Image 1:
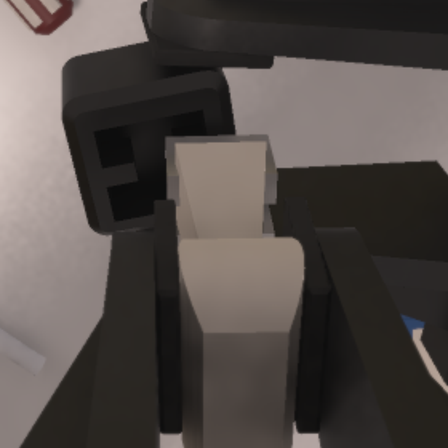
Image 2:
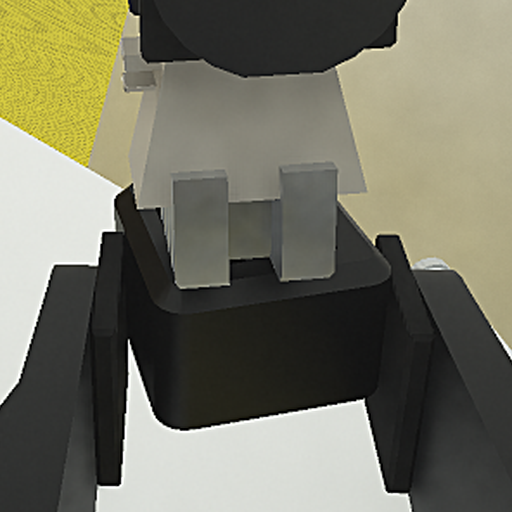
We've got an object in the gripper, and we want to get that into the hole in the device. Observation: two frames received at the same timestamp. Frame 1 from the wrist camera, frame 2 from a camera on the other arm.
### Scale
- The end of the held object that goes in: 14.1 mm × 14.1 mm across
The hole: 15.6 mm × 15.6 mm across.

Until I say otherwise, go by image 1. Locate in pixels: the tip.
(215, 176)

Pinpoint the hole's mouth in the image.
(157, 167)

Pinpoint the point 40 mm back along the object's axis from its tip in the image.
(242, 386)

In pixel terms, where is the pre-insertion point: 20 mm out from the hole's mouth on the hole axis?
(173, 250)

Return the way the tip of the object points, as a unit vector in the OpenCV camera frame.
[0.04, -0.47, 0.88]

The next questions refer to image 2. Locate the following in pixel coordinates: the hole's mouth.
(236, 217)

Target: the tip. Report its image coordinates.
(241, 247)

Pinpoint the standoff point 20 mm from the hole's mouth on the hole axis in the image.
(242, 37)

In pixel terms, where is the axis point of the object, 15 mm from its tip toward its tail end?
(240, 99)

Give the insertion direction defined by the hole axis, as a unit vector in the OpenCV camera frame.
[0.02, 0.90, 0.44]

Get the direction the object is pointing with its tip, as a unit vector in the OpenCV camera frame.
[0.05, 0.93, 0.36]

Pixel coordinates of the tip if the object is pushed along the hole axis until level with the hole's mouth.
(241, 263)

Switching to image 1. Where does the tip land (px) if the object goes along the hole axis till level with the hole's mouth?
(213, 169)

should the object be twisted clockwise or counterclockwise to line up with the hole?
counterclockwise

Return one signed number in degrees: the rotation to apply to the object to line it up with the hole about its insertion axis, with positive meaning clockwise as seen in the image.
-8

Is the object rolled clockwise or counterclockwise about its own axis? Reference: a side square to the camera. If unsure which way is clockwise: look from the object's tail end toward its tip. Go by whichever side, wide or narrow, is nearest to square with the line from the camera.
Clockwise

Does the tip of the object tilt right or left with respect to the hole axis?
Right

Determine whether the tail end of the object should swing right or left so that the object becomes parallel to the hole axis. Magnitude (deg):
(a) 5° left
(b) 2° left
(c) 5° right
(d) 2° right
c

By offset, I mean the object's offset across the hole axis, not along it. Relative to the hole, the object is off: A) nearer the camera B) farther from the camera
B

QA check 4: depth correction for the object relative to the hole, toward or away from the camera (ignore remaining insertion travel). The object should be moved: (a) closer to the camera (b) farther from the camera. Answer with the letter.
a
